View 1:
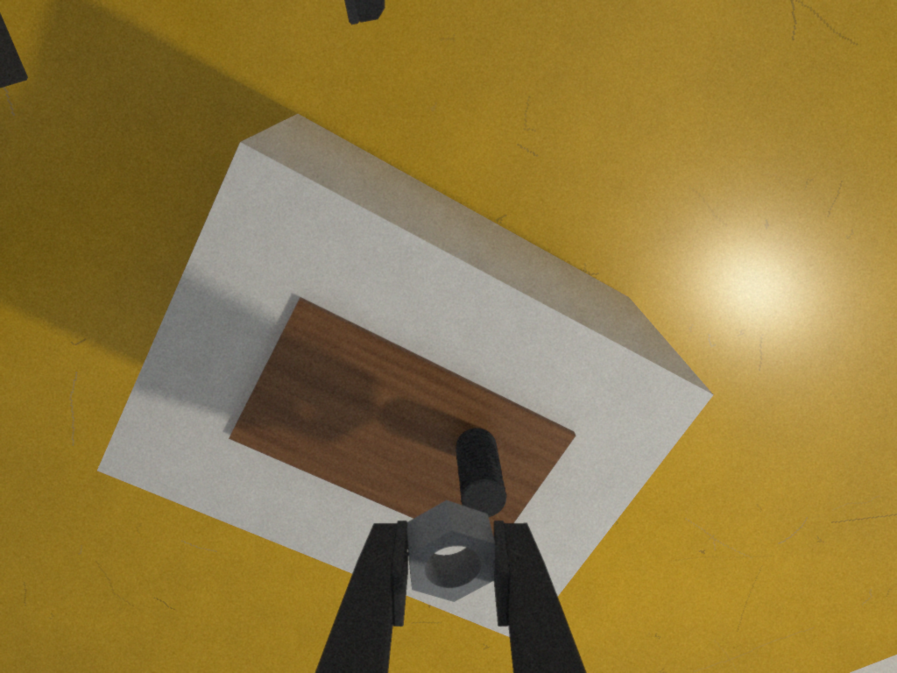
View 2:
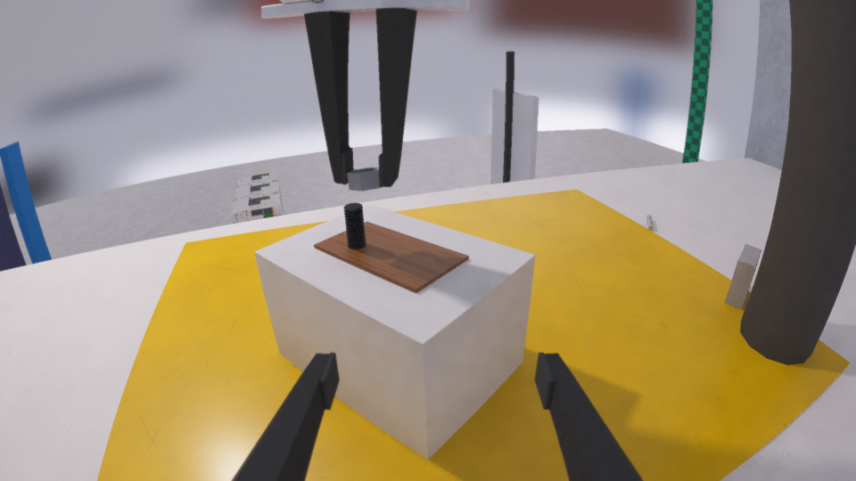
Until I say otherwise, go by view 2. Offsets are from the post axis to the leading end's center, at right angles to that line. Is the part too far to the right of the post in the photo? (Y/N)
Y
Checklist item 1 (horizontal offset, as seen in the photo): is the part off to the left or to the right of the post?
Right
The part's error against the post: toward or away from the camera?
Toward
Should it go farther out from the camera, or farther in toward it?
Farther out from the camera, 1.9 mm.
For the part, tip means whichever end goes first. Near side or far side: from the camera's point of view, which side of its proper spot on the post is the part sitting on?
Near side
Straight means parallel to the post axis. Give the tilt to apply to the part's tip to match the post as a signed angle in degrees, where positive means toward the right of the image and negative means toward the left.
-3°
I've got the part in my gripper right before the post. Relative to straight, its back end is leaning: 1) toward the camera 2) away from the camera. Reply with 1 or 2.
2
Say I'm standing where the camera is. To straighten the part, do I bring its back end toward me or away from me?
Toward
